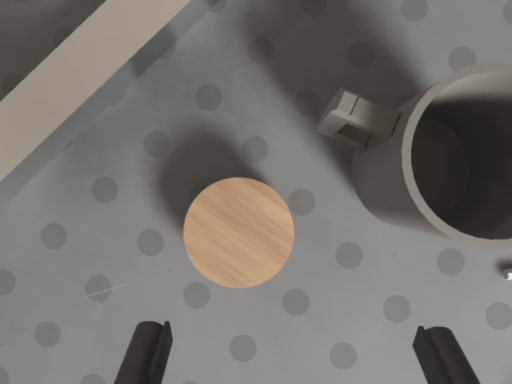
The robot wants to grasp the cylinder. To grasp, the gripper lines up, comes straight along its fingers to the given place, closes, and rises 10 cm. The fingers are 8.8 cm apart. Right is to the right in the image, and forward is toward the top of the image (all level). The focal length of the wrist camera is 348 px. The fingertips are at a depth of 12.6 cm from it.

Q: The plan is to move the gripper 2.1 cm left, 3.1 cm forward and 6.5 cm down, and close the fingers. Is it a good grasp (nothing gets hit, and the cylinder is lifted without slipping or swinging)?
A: Yes
